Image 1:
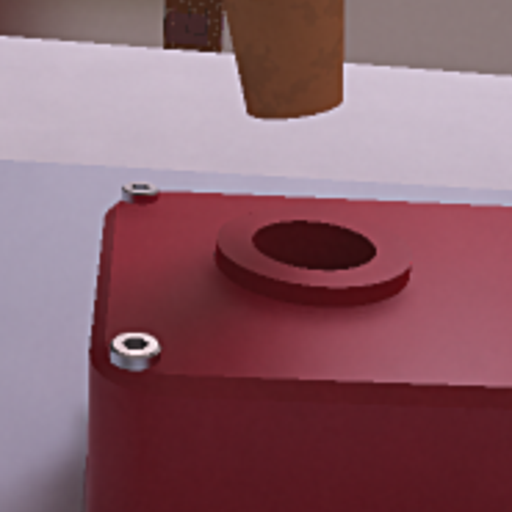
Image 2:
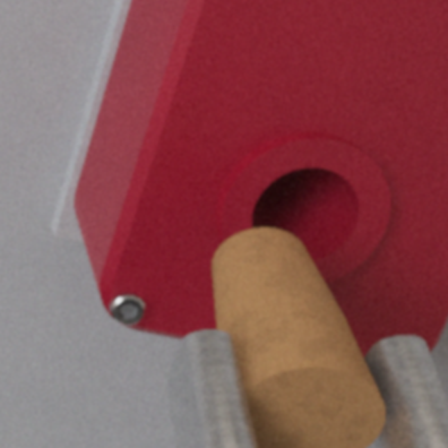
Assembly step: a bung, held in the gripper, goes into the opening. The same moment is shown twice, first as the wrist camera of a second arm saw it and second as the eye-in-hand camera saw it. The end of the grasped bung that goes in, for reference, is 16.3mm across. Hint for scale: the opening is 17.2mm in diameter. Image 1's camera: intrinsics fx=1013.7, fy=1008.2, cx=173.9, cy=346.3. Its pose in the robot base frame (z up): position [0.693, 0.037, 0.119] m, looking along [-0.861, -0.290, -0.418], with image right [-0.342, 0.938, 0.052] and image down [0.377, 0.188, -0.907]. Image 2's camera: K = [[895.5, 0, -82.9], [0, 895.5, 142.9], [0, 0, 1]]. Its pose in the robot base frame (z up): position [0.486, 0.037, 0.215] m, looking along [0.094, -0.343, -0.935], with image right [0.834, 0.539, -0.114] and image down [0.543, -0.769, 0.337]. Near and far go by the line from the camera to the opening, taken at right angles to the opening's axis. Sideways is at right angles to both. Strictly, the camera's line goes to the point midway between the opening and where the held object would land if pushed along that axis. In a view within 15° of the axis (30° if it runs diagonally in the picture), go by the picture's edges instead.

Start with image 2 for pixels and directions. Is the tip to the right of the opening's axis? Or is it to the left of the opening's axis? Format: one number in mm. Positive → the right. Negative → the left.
-10

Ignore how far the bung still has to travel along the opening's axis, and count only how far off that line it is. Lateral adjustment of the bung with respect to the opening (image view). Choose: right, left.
Right

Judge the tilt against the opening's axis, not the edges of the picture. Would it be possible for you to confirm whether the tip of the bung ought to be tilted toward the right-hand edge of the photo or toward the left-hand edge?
It ought to be tilted toward the left-hand edge.

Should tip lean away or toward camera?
away

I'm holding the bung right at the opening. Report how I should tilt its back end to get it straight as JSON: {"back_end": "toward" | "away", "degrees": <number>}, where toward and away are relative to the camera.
{"back_end": "toward", "degrees": 5}
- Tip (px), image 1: (294, 106)
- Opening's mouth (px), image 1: (313, 244)
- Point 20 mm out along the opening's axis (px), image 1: (332, 102)
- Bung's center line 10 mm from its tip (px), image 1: (287, 34)
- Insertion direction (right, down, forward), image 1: [-0.05, 0.87, 0.49]
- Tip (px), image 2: (259, 264)
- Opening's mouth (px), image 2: (305, 216)
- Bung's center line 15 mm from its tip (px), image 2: (281, 335)
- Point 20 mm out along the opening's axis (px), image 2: (356, 276)
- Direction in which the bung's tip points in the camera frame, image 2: [0.13, -0.52, 0.85]
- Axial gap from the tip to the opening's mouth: 16 mm
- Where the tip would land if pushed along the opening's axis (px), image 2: (228, 218)
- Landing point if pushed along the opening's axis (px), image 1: (282, 211)
